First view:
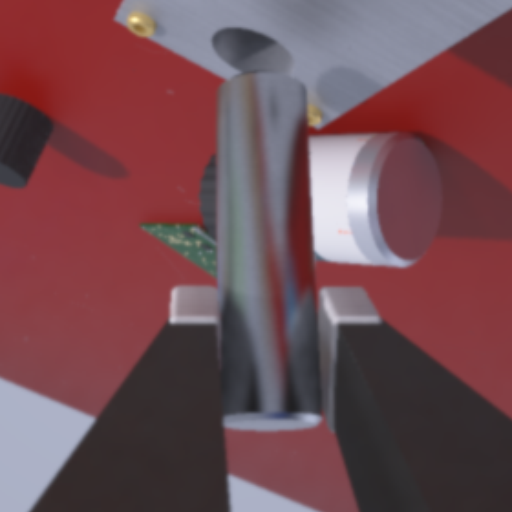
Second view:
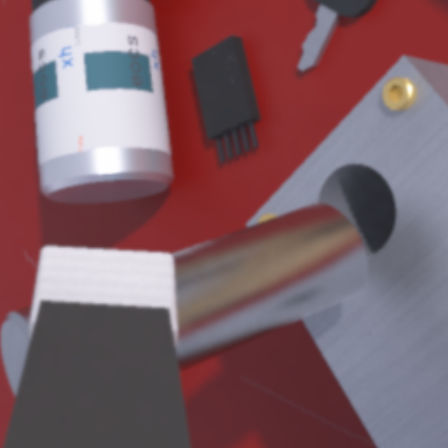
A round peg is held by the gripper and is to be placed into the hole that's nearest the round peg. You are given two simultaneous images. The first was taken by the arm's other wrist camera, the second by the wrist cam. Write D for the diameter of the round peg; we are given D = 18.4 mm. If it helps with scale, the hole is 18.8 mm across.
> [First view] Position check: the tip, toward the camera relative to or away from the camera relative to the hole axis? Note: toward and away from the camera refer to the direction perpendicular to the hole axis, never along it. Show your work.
The first view: tip at [261, 89], hole at [252, 54]
The second view: tip at [334, 248], hole at [355, 210]
Let g be the gap along the axis, d the offset away from the first view's camera, and s the offset to the right in the first view
s ≈ 4.3 mm
In the first view it looks 5.9 mm out along the axis: 0.87 g + 0.49 d - 0.01 s = 5.9
In the second view it looks 7.4 mm across the axis (down is positive): -0.58 d + 0.82 s = 7.4
Solving: g = 10.6 mm, d = -6.7 mm
Answer: toward
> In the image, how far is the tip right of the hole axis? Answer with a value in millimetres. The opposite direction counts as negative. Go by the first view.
+4.3
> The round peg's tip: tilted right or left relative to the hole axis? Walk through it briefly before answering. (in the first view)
Tip at [261, 89]
50 mm back along its center line: [267, 334]
If it were straight, that would be at [171, 316]
The difference has a component of 95.6 px right
At about 5.46 px/mm, that's 95.6 / 5.46 = 17.5 mm
Its back end leans asin(17.5 / 50) = 20° that way, so its tip points left
Answer: left
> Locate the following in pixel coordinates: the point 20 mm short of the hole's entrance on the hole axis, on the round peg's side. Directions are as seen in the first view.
[220, 134]
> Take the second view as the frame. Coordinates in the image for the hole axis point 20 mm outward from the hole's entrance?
[290, 206]
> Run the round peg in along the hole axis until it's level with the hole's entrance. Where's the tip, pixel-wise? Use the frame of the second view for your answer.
[368, 248]
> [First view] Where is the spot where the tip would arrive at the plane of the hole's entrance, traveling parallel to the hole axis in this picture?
[277, 46]
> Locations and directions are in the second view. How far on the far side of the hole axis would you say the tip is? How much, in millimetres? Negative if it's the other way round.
-2.7
